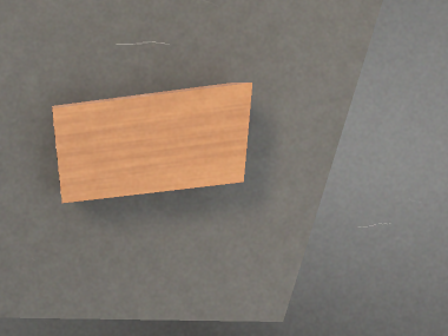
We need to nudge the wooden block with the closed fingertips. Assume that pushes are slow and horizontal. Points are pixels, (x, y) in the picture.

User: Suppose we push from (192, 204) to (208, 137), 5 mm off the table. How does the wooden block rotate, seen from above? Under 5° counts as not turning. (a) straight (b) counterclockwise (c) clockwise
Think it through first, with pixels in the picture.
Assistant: In the picture, it goes mostly up.
The center of mass is at (146, 143).
The push's line passes right of the center of mass.
Pushing up, right of the center of mass, turns it counterclockwise.
Answer: b
